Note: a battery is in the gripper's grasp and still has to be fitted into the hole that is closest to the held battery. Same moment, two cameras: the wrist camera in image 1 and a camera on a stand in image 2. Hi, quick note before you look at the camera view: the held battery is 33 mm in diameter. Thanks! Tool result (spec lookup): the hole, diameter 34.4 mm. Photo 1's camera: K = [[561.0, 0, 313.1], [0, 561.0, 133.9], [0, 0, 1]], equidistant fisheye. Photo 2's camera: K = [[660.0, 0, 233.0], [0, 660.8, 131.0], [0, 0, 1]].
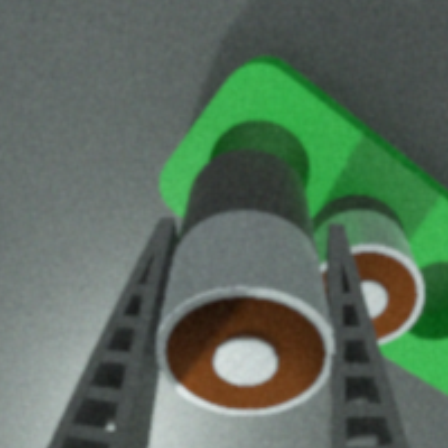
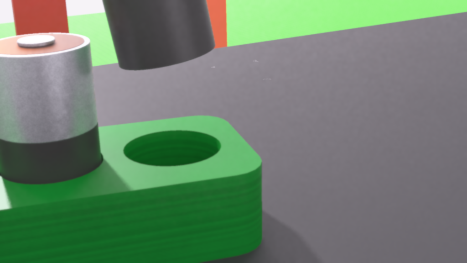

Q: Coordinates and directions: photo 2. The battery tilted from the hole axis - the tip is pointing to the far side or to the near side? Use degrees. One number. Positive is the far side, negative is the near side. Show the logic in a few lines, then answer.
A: Tip at (167, 55)
10 mm back along its center line: (160, 26)
If it were straight, that would be at (165, 26)
The difference has a component of 0.2 px to the far side
At about 0.59 px/mm, that's 0.2 / 0.59 = 0.3 mm
Its tail end leans asin(0.3 / 10) = 2° that way, so its tip points to the near side
So: -2

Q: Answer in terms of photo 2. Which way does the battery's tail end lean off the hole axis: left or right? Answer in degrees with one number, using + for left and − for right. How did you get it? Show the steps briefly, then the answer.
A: Tip at (167, 55)
10 mm back along its center line: (160, 26)
If it were straight, that would be at (165, 26)
The difference has a component of 5.1 px left
At about 3.05 px/mm, that's 5.1 / 3.05 = 1.7 mm
Its tail end leans asin(1.7 / 10) = 10° that way, so its tip points right
So: 10

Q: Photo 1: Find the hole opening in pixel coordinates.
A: (258, 170)

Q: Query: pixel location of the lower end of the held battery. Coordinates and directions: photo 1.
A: (247, 203)

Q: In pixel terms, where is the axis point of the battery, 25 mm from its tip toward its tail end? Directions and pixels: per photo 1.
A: (246, 253)

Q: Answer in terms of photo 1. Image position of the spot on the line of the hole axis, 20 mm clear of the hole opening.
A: (252, 189)

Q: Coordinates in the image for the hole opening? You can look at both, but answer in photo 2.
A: (172, 147)

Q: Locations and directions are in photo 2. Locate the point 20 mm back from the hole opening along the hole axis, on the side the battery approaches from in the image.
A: (169, 92)

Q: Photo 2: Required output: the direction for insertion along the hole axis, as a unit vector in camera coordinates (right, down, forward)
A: [0.02, 0.94, 0.35]

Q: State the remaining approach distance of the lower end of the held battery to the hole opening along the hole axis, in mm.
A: 32.8 mm

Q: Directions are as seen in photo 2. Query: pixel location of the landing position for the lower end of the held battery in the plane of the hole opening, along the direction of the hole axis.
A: (172, 146)

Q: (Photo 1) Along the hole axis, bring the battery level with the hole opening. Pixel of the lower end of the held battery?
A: (258, 170)
